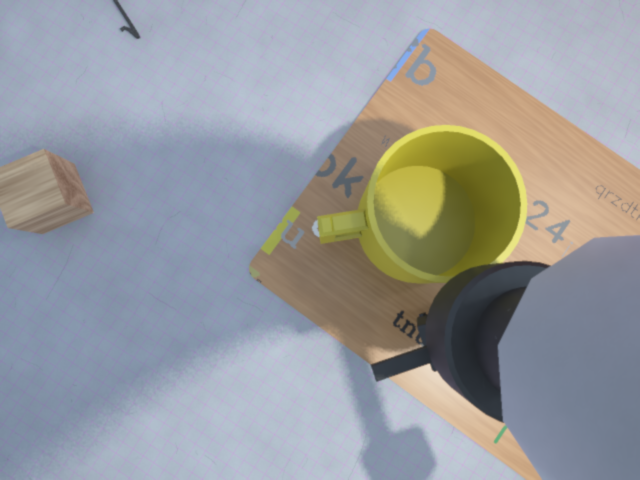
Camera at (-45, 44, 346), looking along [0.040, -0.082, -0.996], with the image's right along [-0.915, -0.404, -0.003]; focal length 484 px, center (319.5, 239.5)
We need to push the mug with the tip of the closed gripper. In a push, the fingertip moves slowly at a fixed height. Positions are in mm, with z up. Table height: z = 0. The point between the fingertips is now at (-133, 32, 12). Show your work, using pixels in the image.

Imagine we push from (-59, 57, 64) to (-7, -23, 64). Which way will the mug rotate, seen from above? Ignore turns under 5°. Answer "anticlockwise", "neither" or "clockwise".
Center of mass: (419, 216)
Path: (335, 315) to (308, 153)
Looking along the push, its line passes 64 mm left of the center of mass.
Pushing on the left turns it clockwise.
Answer: clockwise
